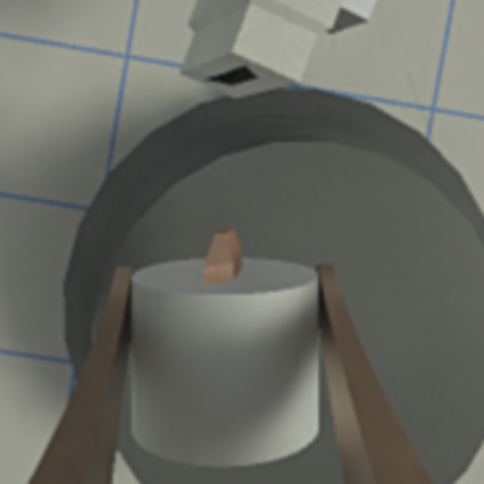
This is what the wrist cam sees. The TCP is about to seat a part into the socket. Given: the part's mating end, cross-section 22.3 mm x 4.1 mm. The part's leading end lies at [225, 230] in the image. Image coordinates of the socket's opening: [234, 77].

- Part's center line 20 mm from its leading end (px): [225, 349]
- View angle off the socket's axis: 77°
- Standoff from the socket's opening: 25.3 mm
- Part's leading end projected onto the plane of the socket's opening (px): [274, 93]
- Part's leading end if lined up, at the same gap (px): [183, 215]
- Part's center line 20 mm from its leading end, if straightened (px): [184, 345]
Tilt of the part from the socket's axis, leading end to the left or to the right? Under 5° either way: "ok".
Left
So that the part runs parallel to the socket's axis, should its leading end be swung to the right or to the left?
Right
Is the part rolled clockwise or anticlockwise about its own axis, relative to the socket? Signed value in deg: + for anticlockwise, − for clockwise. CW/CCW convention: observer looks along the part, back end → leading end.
+26
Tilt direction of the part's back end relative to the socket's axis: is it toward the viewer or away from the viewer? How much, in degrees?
9° away
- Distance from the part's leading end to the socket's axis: 7.7 mm
